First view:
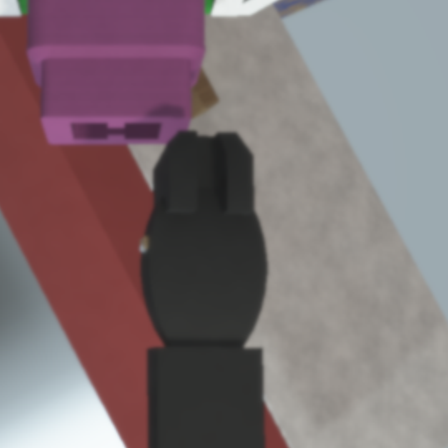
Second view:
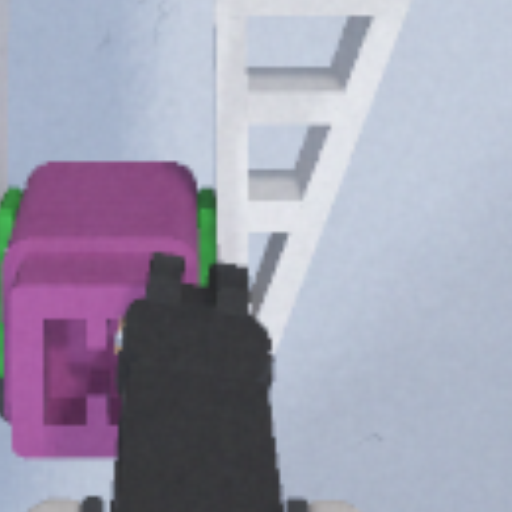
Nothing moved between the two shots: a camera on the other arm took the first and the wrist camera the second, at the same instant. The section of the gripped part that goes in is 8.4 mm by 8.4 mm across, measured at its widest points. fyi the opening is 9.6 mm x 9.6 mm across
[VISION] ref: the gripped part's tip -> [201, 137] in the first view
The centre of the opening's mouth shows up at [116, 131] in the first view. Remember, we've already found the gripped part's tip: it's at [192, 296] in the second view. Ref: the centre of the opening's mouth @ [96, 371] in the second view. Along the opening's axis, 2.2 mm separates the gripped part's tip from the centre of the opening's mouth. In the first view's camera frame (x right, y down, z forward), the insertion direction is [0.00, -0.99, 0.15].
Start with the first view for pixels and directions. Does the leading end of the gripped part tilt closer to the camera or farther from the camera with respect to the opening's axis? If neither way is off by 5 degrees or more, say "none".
none

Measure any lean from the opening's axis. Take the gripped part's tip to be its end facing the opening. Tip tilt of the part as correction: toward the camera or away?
As correction, the tip should be tilted 2° toward the camera.

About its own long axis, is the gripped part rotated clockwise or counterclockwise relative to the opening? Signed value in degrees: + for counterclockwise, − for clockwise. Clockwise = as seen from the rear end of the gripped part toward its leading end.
-9

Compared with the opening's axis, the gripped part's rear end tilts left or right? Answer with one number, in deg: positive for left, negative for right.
0

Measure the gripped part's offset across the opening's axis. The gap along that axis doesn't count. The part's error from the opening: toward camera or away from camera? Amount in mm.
Toward camera, 7.3 mm.

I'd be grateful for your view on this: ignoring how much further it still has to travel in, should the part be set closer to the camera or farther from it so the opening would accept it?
farther
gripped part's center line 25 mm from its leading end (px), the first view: [204, 389]
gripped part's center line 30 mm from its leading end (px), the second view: [194, 463]
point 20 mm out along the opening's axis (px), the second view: [81, 494]
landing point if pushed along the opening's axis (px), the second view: [192, 286]
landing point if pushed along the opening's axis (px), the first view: [201, 116]

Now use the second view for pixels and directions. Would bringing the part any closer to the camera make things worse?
Yes

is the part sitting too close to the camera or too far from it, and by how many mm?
too close to the camera, 8.2 mm

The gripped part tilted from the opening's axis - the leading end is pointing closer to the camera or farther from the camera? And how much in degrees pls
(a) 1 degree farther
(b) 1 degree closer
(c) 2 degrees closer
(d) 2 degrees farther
d

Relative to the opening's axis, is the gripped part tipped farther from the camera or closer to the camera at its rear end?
closer
